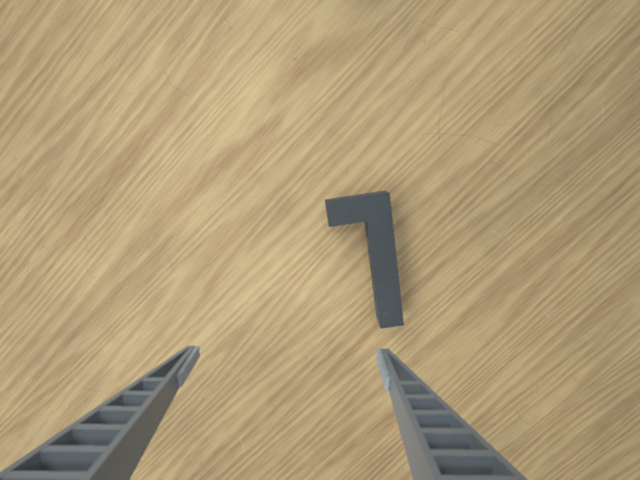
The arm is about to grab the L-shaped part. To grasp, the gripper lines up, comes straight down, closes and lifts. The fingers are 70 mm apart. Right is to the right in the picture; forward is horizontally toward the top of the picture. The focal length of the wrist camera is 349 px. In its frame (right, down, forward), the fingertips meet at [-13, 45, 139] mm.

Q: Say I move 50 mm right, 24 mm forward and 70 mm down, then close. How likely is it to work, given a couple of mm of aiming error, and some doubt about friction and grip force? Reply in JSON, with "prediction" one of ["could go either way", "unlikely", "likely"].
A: {"prediction": "could go either way"}

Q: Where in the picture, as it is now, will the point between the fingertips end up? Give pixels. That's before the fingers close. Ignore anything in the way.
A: [384, 251]

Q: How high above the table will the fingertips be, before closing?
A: 15 mm

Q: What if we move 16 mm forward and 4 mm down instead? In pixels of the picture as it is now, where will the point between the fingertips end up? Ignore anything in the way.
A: [288, 309]

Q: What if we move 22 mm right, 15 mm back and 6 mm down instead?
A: [341, 376]

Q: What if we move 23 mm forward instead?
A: [287, 298]

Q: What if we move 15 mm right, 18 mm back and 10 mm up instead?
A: [325, 410]

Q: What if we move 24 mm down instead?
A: [291, 325]

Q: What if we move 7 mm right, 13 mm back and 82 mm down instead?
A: [310, 303]
